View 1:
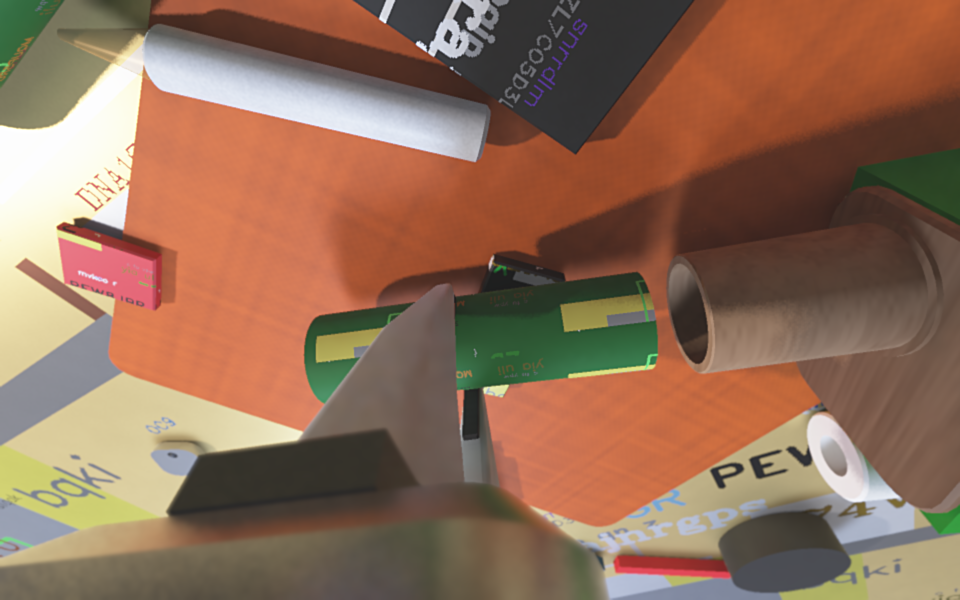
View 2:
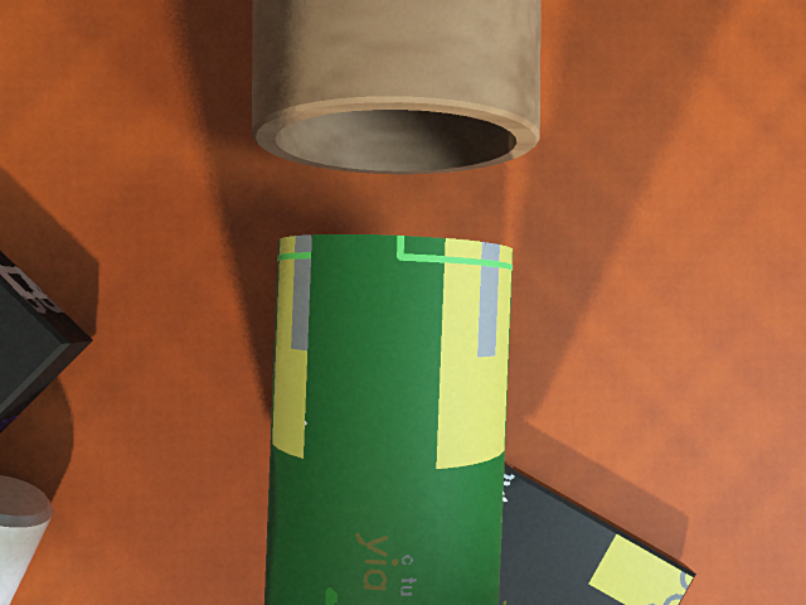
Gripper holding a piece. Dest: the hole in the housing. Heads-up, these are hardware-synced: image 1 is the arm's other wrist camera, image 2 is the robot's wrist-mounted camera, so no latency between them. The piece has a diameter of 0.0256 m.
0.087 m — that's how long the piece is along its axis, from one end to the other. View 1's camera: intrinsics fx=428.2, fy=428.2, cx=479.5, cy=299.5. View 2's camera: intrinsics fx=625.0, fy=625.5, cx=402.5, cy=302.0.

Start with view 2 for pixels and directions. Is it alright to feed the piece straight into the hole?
Yes. It's lined up and straight, so guide it straight in.
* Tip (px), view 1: (642, 319)
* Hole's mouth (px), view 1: (686, 313)
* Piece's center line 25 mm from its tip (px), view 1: (546, 331)
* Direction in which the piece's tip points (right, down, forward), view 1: [0.98, -0.13, -0.12]
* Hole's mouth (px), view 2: (396, 146)
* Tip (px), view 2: (395, 246)
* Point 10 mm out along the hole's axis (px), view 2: (395, 236)
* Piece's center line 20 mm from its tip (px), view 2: (388, 427)
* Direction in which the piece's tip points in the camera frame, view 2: [0.04, -1.00, -0.01]
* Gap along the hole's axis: 11.1 mm
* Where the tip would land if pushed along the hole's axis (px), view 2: (396, 146)
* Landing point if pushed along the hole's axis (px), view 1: (686, 313)
